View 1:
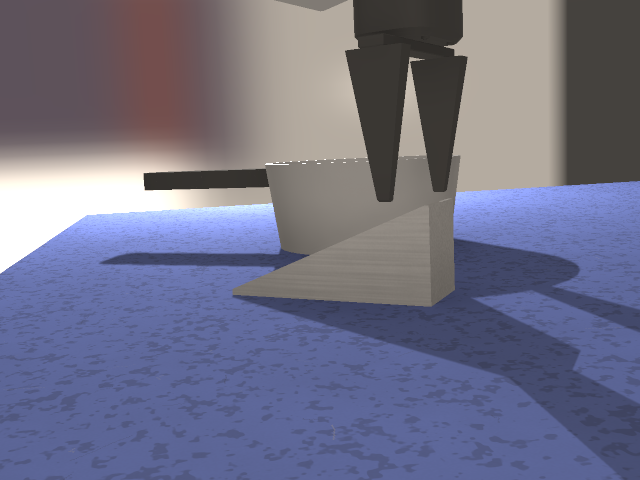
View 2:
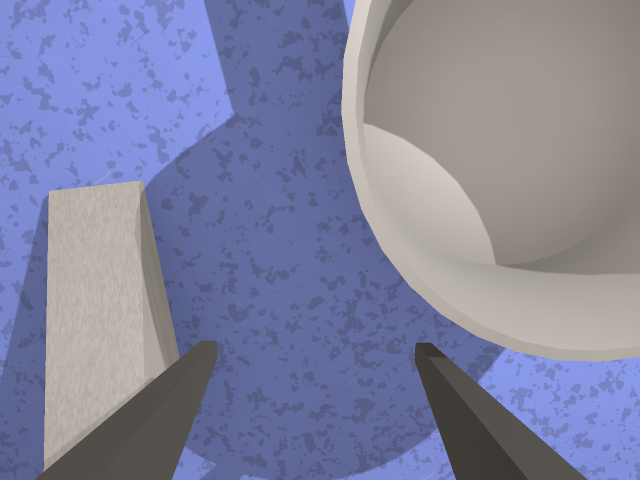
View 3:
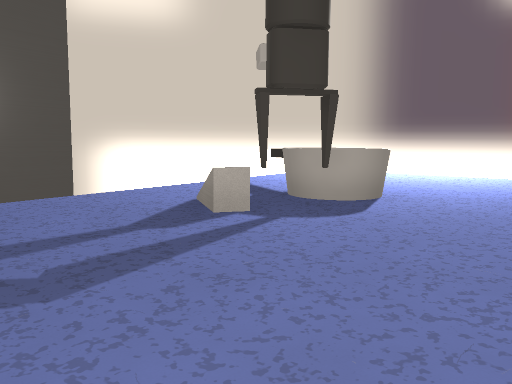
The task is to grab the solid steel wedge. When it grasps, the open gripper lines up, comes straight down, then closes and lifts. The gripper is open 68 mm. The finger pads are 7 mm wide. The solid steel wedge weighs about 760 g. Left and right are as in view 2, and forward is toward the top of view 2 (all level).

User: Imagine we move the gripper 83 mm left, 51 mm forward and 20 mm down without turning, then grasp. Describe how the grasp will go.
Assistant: The fingers miss it, and close on air.

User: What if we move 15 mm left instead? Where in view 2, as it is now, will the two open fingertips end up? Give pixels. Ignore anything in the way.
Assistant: (172, 349) and (371, 350)

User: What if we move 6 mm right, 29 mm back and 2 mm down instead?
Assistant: (239, 419) and (425, 421)
